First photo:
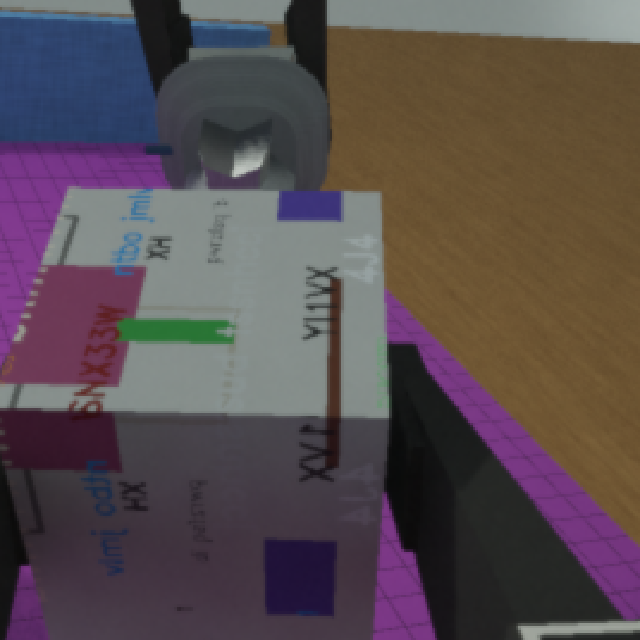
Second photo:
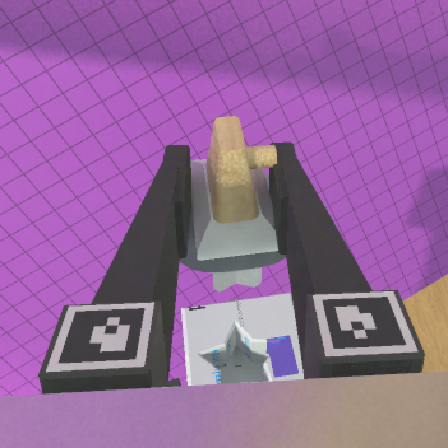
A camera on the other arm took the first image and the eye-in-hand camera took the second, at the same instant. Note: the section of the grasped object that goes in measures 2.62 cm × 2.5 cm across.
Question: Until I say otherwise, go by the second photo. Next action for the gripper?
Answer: Move the grasped object 2 mm to the right and 3 mm nearer to the camera. Then push it straight in.
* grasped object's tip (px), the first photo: (234, 199)
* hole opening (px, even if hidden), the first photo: (218, 345)
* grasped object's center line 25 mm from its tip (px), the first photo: (242, 145)
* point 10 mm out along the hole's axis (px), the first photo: (222, 311)
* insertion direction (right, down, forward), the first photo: [-0.06, 0.66, -0.75]
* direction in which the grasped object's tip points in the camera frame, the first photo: [-0.06, 0.65, -0.75]
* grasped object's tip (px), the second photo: (233, 270)
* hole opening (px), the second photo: (241, 359)
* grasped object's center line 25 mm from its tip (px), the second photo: (232, 223)
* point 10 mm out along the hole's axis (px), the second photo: (241, 346)
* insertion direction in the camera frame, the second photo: [-0.02, 0.76, 0.65]
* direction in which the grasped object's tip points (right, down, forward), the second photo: [-0.02, 0.76, 0.65]
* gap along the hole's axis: 56 mm
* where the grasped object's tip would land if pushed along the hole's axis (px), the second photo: (236, 351)
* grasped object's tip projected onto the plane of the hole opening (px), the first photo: (210, 359)

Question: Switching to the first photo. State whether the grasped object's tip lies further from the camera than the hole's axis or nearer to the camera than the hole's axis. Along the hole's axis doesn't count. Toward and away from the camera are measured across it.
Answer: further

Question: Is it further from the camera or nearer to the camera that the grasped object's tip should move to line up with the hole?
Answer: nearer

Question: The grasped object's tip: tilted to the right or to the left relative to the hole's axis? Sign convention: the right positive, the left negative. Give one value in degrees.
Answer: -0.1
